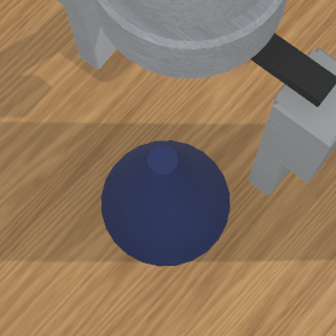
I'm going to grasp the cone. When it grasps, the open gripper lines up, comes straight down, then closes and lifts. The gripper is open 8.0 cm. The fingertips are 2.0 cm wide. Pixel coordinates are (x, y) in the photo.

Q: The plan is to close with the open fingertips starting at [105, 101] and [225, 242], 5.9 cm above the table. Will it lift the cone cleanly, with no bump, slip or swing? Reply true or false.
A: true
